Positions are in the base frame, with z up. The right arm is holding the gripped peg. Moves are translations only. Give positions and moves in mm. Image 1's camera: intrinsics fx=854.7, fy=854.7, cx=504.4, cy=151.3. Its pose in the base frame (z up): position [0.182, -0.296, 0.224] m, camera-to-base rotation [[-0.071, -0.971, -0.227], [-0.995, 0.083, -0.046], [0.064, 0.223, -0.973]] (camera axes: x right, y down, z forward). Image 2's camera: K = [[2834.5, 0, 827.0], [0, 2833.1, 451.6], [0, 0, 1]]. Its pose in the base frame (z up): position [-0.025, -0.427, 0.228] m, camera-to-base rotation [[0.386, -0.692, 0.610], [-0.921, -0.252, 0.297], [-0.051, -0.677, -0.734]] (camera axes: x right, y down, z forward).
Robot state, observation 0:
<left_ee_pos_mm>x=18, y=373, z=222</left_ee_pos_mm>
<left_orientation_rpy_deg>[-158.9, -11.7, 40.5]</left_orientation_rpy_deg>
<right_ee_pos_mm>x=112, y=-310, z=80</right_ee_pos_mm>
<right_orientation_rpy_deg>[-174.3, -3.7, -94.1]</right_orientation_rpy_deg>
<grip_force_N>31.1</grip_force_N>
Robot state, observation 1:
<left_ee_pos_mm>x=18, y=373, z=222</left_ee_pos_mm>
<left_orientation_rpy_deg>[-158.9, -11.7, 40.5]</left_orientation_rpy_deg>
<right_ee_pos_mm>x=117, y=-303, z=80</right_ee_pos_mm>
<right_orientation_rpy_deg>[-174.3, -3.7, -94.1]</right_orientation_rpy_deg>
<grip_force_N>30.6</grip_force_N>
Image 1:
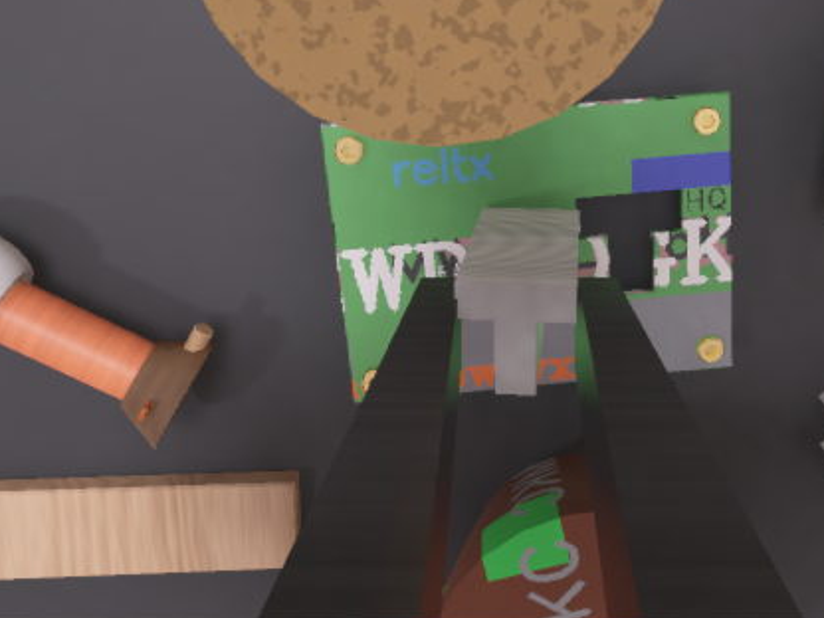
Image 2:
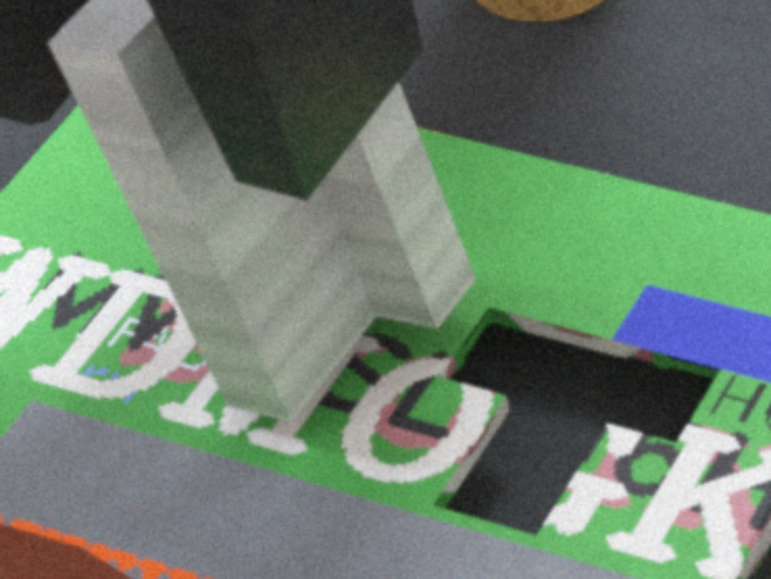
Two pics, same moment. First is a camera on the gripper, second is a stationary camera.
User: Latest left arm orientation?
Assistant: [-158.9, -11.7, 40.5]
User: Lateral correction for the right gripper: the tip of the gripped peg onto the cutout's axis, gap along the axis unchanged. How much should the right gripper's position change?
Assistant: x=-1, y=-22, z=0
